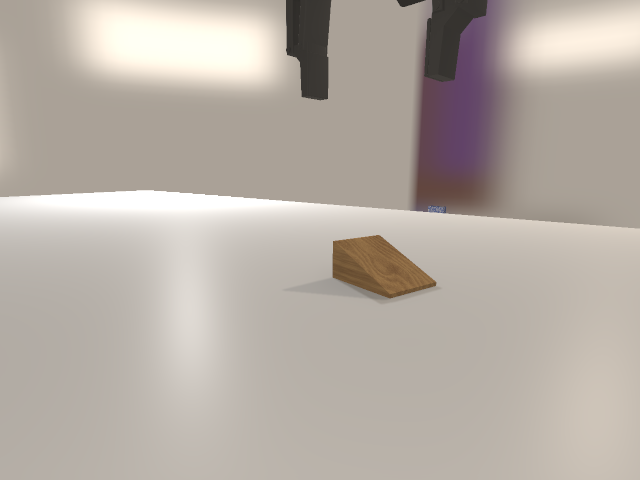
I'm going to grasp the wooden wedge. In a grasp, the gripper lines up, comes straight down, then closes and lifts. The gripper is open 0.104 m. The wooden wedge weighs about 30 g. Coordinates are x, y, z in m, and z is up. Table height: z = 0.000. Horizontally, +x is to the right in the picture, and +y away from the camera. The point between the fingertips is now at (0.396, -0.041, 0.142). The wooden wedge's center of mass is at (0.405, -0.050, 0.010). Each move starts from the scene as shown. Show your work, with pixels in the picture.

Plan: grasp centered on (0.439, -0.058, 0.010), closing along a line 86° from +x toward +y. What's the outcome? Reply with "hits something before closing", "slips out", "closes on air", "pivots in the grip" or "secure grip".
Open fingertips: (436, 291) and (411, 255)
Their height above the table: 0.010 m
Way in: clear.
The fingers overlap it by 0.007 m from their tips.
They meet a corner or a slope.
That's too steep for friction to hold.
Answer: slips out

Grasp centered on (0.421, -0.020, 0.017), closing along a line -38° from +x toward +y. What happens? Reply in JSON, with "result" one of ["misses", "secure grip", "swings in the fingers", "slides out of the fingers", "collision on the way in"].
Open fingertips: (339, 241) and (450, 258)
Their height above the table: 0.017 m
Way in: clear.
The fingers overlap it by 0.012 m from their tips.
They meet a corner or a slope.
That's too steep for friction to hold.
Answer: {"result": "slides out of the fingers"}
